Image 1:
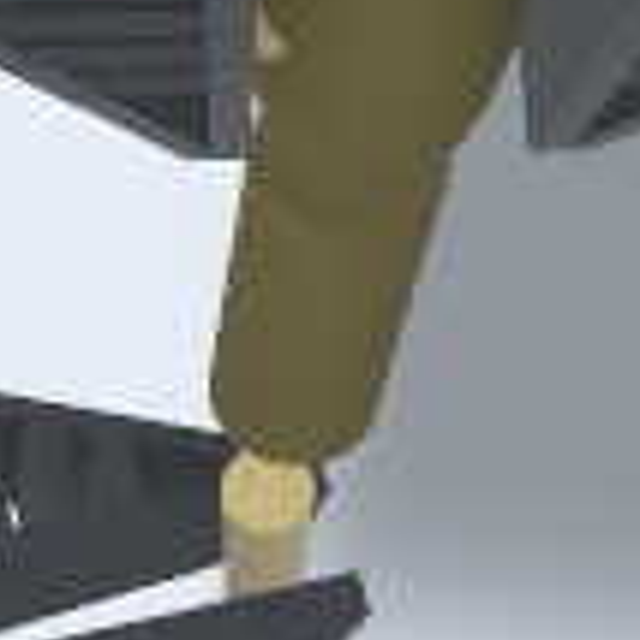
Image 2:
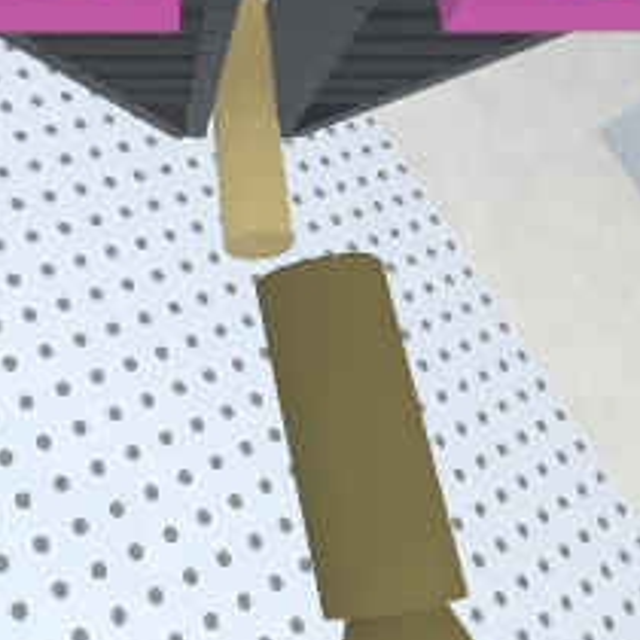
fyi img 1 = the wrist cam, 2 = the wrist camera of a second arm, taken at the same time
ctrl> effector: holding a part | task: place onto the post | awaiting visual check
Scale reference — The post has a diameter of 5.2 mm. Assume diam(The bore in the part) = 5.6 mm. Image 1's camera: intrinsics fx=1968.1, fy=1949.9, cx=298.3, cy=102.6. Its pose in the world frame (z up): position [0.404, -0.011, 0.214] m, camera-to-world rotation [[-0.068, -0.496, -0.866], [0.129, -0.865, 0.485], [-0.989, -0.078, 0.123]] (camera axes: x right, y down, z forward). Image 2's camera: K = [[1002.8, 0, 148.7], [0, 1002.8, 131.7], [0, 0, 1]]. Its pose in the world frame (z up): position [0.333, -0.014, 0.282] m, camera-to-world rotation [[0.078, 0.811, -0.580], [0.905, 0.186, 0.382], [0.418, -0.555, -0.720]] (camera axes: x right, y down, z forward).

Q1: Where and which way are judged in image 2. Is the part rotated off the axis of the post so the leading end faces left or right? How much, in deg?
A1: 6 degrees left

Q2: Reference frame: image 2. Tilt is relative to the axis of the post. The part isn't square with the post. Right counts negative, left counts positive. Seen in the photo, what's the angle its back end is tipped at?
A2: -6°

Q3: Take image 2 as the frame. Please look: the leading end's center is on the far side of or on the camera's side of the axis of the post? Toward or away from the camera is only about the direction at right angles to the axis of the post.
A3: far side

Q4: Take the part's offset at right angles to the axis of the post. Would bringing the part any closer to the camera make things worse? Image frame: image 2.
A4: No

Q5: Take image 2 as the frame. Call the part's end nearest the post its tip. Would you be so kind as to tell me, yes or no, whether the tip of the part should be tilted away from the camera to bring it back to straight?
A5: Yes

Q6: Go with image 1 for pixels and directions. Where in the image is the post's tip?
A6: (268, 488)

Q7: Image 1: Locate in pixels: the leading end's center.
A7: (293, 393)

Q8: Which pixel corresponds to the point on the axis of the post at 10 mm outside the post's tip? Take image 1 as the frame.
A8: (270, 428)

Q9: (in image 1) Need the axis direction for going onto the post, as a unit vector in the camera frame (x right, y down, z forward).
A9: [-0.03, 0.49, 0.87]

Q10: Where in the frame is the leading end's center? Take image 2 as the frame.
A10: (317, 271)

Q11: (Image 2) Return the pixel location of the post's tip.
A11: (258, 245)

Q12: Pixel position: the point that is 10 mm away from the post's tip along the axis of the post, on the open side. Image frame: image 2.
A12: (272, 378)

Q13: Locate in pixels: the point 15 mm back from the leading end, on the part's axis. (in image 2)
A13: (365, 476)

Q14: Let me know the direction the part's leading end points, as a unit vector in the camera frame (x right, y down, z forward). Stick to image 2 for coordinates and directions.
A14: [-0.16, -0.91, 0.38]

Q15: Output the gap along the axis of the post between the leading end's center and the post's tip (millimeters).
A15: 1.0

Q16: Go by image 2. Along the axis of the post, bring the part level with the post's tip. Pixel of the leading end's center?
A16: (315, 259)

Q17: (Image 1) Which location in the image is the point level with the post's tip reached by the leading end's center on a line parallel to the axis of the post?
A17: (292, 399)
